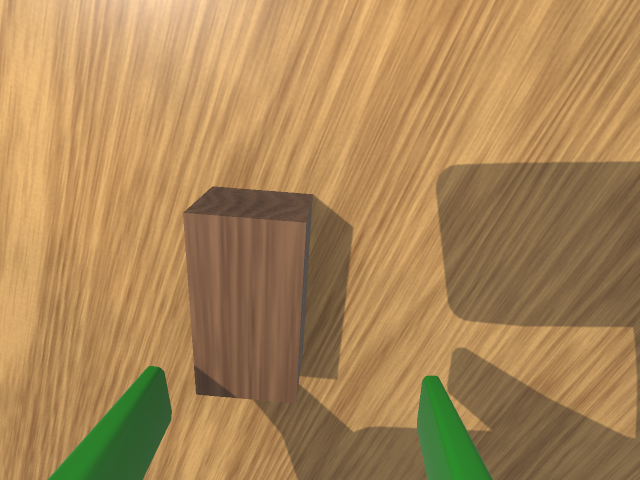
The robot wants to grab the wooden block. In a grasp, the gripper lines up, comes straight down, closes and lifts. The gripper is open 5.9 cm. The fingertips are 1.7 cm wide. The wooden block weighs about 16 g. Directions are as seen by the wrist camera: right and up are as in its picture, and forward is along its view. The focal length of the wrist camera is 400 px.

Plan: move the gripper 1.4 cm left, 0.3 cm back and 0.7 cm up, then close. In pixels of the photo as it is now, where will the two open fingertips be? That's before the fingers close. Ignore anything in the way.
[102, 364] and [358, 373]

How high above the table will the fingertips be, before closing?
2.7 cm

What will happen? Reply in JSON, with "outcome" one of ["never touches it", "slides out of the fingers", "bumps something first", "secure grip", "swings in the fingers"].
{"outcome": "never touches it"}
